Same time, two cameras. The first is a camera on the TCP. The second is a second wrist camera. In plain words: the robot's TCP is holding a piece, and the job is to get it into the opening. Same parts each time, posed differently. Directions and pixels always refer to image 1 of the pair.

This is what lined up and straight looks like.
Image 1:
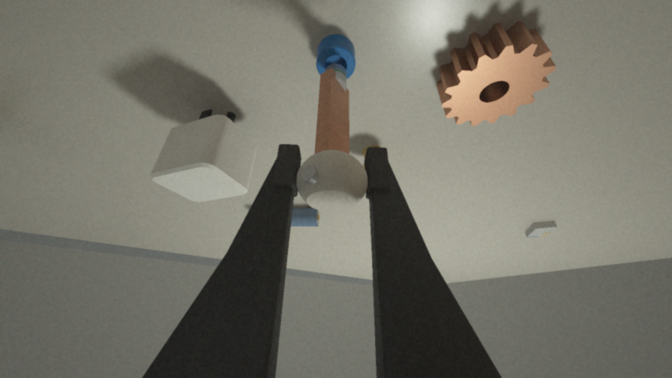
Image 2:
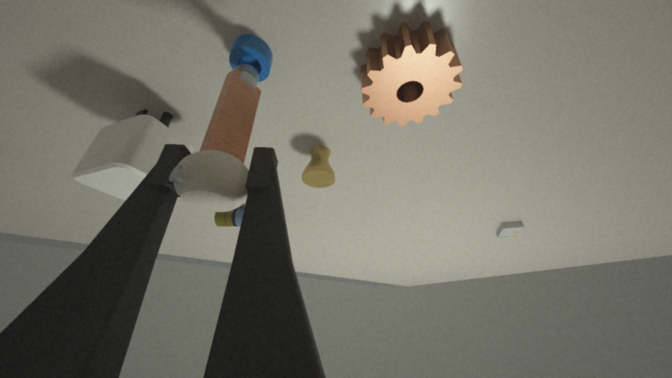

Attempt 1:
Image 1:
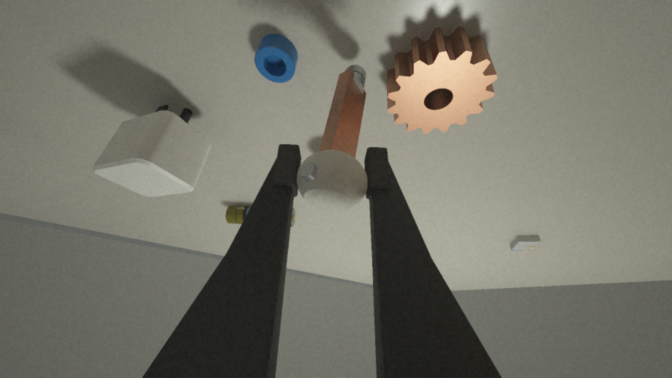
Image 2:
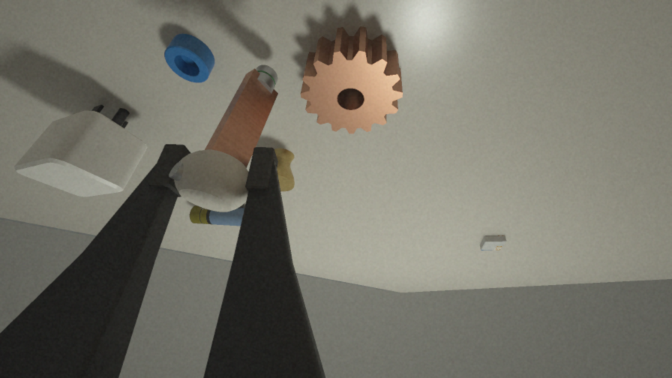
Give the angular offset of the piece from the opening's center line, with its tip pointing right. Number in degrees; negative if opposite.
5.5
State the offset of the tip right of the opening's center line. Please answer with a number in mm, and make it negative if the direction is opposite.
31.8
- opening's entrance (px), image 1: x=274, y=66
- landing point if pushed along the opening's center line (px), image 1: x=355, y=73

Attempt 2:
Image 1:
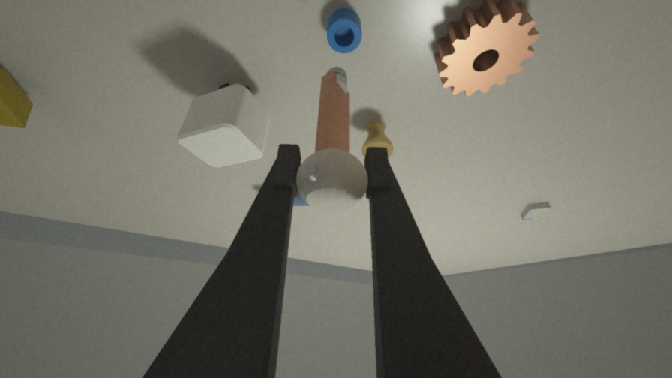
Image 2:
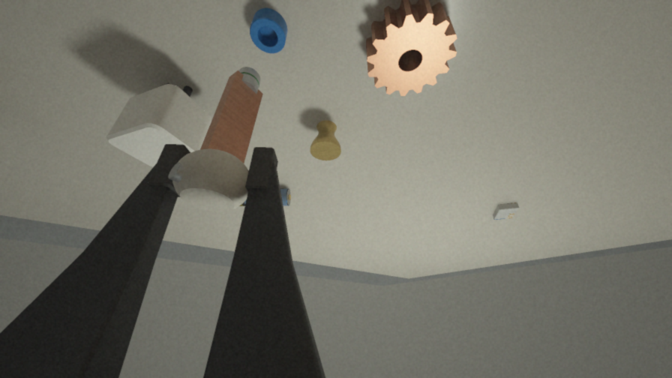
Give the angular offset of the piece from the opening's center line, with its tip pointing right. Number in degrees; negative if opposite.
0.5
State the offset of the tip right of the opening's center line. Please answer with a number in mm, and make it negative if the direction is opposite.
-3.1
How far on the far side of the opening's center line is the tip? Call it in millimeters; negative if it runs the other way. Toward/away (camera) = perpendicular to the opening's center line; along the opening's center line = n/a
0.0
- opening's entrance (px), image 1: x=344, y=37
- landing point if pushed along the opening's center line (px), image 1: x=337, y=37

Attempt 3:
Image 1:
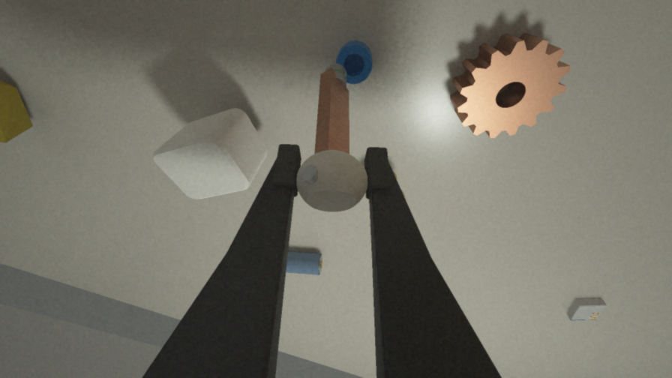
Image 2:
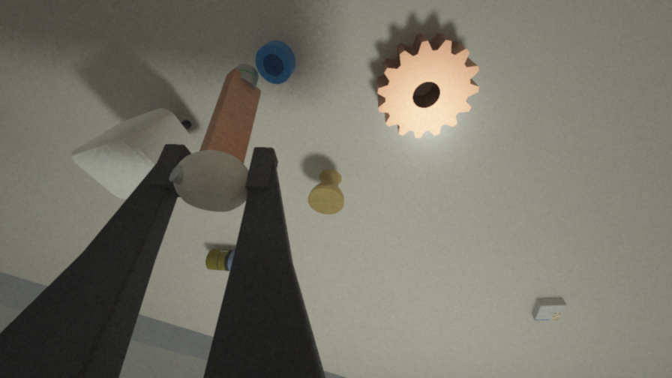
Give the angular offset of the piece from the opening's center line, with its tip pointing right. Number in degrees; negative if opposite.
-9.2
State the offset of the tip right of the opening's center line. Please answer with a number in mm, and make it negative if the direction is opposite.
-6.6
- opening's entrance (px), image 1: x=353, y=65
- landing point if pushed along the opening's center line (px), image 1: x=338, y=64
